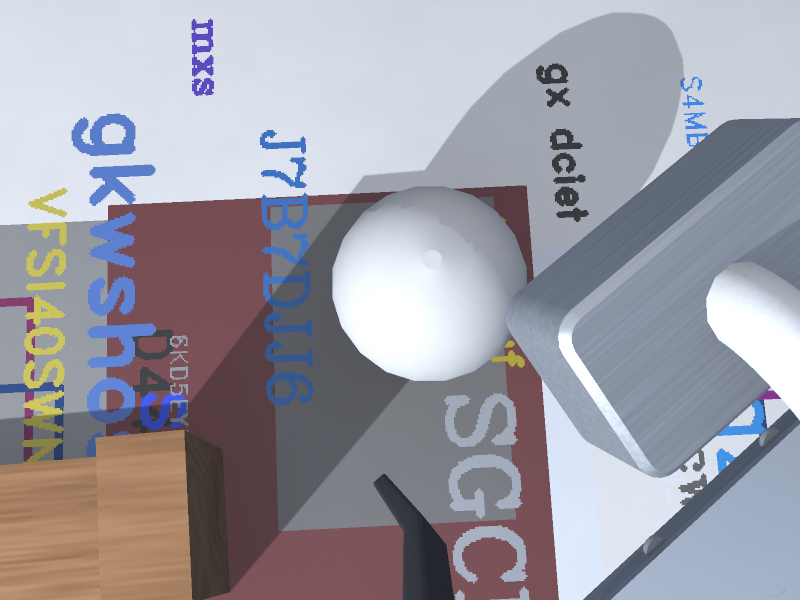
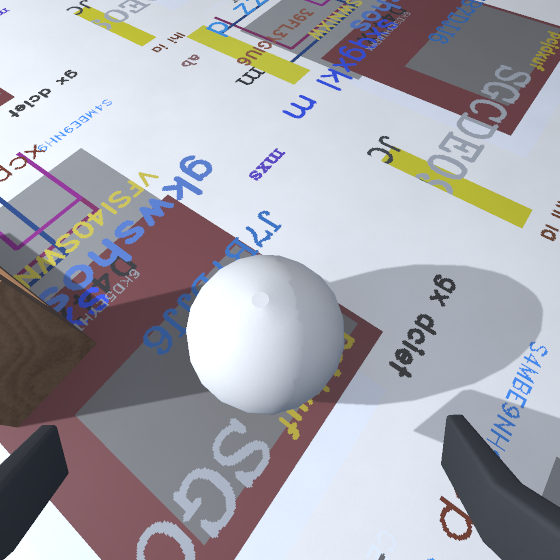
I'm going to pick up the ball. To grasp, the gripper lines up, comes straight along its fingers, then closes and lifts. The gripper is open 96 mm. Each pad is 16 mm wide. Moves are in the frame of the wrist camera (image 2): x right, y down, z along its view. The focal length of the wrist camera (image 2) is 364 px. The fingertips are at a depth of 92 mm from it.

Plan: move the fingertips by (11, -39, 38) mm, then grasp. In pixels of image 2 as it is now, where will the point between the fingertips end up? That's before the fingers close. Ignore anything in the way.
(289, 287)

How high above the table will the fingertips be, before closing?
49 mm

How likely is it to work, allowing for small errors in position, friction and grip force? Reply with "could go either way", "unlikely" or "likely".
could go either way
